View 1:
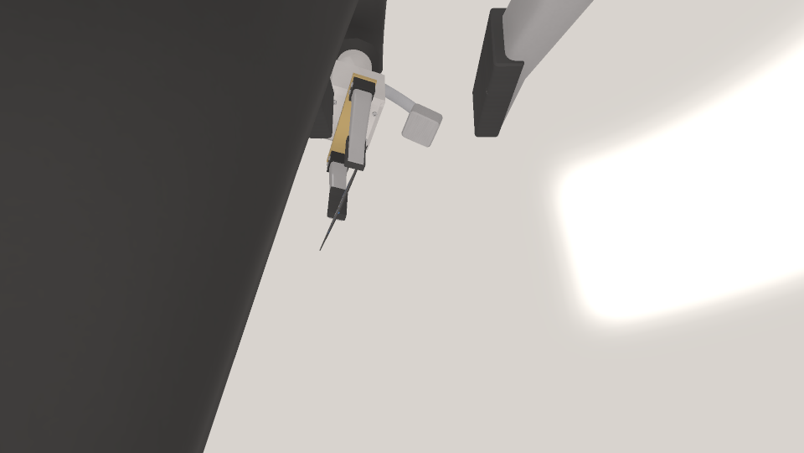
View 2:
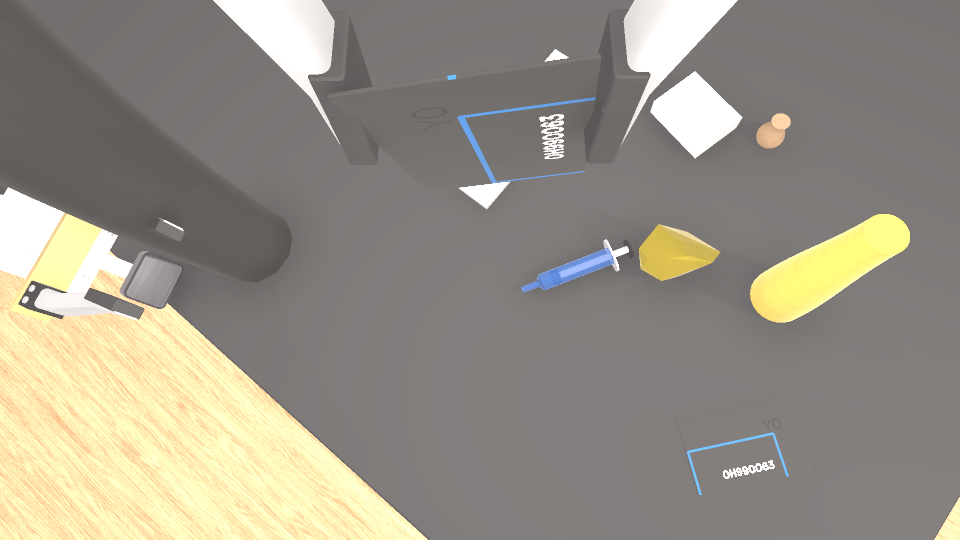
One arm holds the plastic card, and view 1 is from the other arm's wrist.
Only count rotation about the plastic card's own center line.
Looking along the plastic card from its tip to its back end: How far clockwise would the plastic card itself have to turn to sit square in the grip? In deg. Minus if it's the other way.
-4.9
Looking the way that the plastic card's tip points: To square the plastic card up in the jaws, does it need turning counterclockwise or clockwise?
clockwise
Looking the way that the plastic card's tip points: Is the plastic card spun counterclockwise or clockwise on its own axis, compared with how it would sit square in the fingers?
counterclockwise
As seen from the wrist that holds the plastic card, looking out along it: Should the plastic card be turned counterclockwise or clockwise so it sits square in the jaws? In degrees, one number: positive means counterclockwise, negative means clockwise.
-4.9
